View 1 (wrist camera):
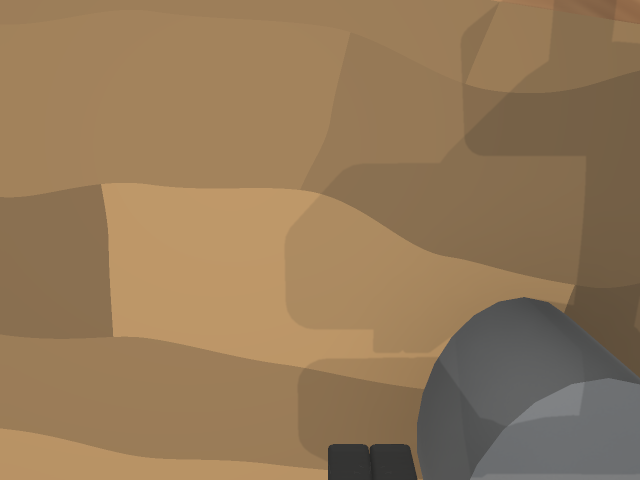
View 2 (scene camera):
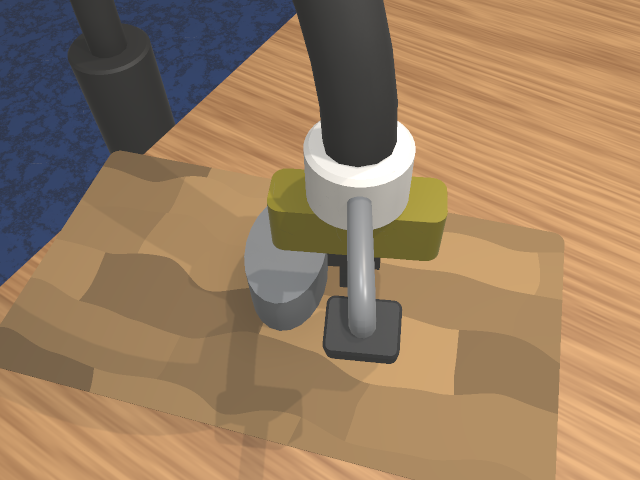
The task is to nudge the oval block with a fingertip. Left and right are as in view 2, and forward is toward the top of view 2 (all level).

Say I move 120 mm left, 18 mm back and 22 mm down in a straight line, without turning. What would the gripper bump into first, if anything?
The oval block
